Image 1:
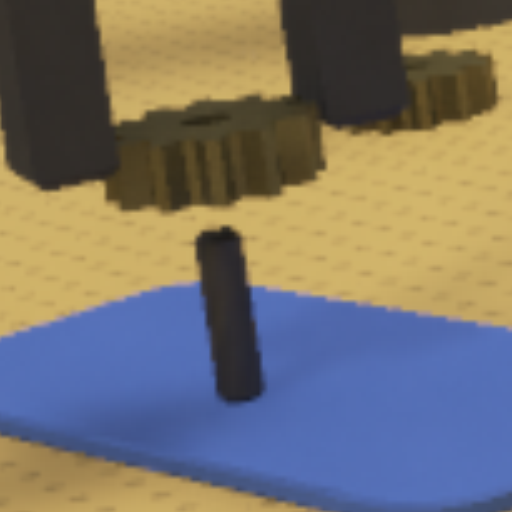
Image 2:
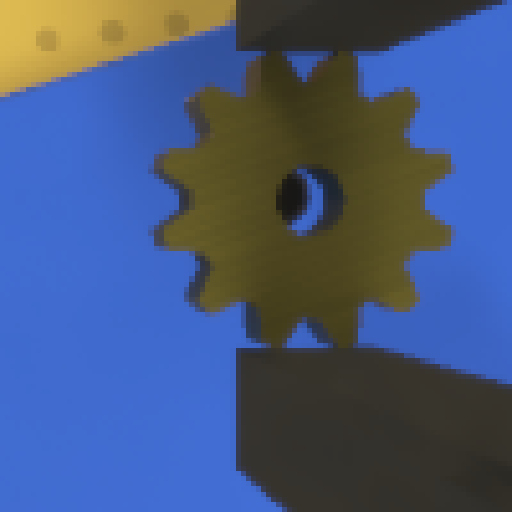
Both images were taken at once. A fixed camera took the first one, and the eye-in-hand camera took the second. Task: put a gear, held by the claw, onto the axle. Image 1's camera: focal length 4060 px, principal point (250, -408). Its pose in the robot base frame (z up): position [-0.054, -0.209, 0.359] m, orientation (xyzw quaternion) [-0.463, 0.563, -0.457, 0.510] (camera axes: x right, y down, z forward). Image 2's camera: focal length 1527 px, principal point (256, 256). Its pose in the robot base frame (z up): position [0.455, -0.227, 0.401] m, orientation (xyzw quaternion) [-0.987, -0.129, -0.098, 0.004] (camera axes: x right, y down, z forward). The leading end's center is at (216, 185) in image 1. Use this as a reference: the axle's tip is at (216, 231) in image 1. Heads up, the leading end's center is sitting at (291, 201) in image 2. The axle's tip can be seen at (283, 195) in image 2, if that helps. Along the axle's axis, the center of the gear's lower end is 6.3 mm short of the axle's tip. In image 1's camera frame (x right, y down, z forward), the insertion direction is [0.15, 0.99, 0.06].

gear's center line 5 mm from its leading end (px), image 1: (211, 149)
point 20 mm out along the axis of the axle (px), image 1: (194, 86)
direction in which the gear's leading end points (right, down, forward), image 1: [0.15, 0.99, 0.06]
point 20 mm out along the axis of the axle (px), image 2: (328, 190)
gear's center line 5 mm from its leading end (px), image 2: (301, 200)
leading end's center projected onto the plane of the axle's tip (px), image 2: (278, 202)
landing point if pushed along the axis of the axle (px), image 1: (223, 230)
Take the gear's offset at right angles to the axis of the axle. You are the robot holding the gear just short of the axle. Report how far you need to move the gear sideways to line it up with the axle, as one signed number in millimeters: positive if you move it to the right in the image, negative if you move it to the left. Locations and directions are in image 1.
-0.9 mm
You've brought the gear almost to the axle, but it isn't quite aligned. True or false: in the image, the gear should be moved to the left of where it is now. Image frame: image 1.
True
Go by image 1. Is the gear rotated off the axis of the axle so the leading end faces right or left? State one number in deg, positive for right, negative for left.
-0.2
